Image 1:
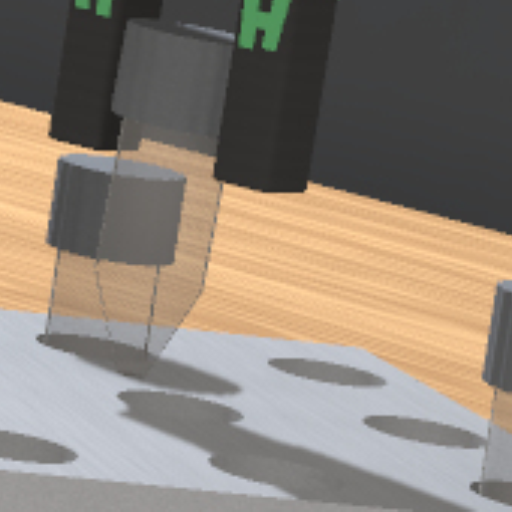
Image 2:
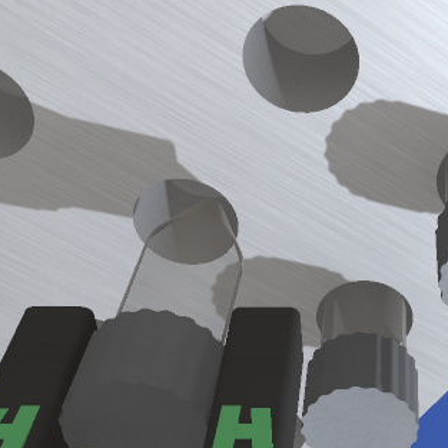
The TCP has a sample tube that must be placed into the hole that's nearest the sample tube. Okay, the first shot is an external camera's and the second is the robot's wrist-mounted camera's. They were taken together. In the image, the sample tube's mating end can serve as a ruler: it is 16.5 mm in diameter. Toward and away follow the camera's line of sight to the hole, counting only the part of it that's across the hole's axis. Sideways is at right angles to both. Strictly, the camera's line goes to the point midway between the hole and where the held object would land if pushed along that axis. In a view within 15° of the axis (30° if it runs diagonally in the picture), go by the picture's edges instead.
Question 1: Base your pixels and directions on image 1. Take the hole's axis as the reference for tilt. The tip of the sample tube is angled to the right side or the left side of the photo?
It is angled to the left side.
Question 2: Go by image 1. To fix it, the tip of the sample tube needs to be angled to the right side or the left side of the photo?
It needs to be angled to the right side.
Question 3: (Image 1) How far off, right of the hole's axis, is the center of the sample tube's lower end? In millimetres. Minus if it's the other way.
-8.0
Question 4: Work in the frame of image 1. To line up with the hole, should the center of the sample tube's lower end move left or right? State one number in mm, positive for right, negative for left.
8.0
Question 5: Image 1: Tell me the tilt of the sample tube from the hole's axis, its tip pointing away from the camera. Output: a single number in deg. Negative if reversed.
0.0
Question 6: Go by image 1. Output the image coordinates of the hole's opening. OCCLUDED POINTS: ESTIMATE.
(180, 406)
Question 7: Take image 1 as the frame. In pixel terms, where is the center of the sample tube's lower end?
(130, 374)
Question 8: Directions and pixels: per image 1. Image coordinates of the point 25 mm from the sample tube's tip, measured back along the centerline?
(160, 214)
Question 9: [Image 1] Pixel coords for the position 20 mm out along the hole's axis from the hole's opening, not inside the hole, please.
(199, 277)
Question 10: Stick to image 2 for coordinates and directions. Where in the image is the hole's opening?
(185, 222)
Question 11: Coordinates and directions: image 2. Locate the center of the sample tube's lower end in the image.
(210, 208)
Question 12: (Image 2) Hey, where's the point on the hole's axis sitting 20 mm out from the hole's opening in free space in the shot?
(164, 290)
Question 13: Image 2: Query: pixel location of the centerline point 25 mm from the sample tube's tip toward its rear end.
(181, 298)
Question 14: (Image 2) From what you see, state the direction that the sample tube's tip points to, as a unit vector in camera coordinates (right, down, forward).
[0.01, -0.60, 0.80]
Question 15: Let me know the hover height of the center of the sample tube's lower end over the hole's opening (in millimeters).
3.7
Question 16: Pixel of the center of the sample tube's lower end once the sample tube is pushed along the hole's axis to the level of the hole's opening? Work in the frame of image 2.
(213, 196)
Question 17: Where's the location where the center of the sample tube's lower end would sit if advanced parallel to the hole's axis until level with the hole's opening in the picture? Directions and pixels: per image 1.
(126, 398)
